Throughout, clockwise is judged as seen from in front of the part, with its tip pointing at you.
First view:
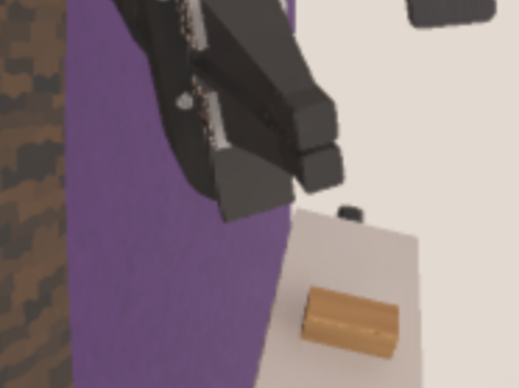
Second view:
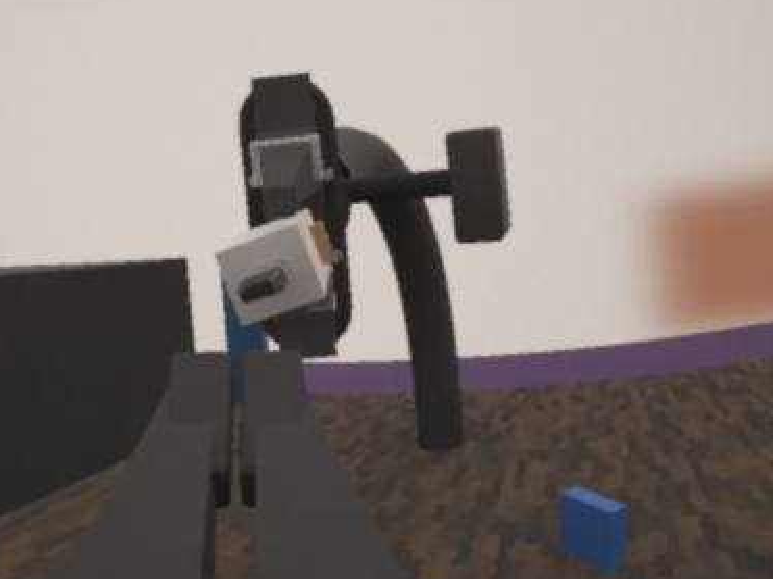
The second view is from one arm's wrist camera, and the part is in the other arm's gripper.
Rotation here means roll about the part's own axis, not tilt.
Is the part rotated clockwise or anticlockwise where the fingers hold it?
anticlockwise

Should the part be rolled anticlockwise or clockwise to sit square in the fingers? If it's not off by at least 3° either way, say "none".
clockwise

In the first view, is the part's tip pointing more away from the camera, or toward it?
away
